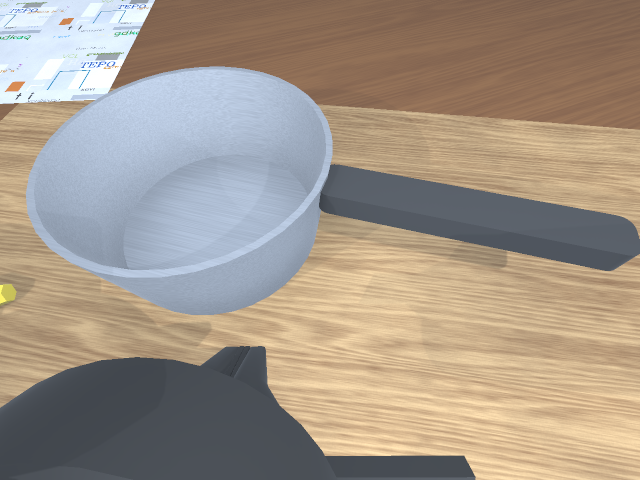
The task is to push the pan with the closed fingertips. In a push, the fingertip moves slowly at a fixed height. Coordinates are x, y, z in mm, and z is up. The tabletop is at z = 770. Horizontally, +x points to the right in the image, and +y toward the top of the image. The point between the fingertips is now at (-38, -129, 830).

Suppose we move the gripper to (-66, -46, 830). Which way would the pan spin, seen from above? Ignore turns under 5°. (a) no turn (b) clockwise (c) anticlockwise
a
